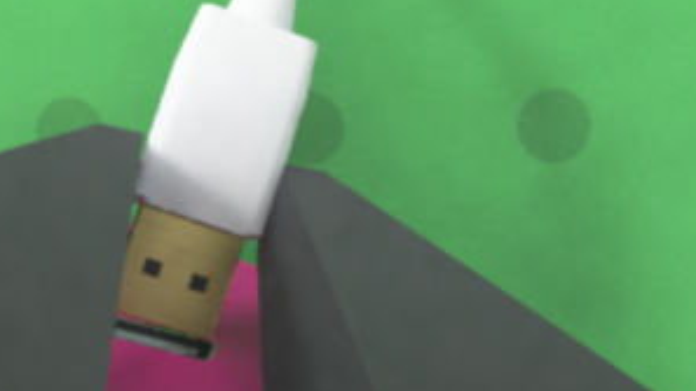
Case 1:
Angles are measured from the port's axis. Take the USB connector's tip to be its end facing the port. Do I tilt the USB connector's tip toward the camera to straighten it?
No.
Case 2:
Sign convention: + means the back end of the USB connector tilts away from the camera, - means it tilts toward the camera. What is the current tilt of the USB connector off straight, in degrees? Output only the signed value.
+19
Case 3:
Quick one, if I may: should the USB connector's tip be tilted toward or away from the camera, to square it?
Away
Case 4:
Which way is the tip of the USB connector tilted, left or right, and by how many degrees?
Left, 8 degrees
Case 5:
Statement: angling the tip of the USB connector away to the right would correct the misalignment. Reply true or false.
true
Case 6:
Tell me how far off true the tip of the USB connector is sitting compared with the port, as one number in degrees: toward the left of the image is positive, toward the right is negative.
8°
